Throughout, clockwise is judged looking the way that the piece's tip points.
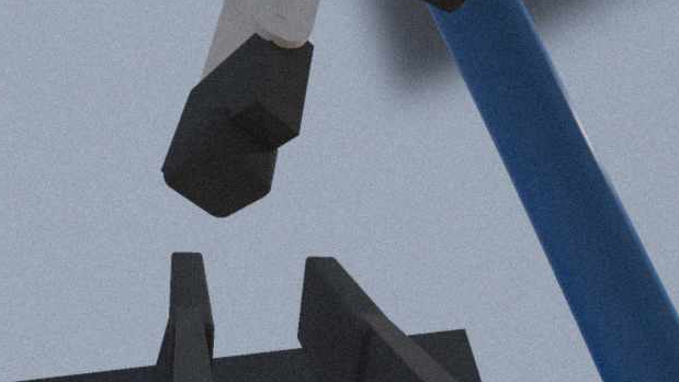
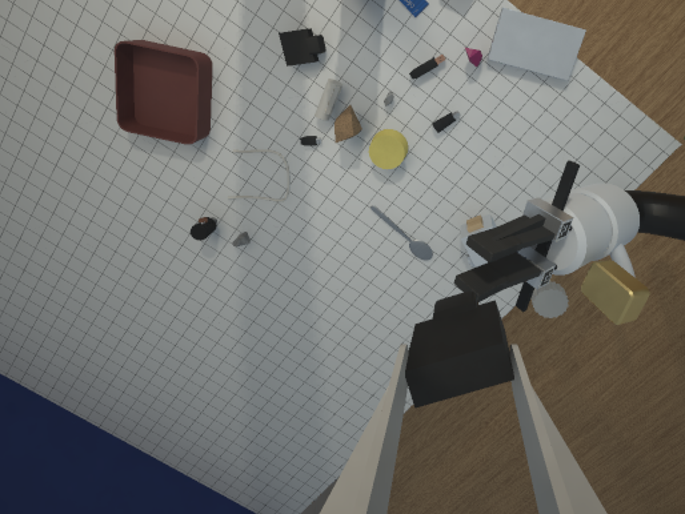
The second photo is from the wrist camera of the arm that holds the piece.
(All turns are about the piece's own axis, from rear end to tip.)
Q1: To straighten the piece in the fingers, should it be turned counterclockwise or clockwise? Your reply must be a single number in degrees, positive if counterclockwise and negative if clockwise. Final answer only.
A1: -16.7

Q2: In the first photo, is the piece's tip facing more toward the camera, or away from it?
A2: toward

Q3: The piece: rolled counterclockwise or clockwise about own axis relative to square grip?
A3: counterclockwise
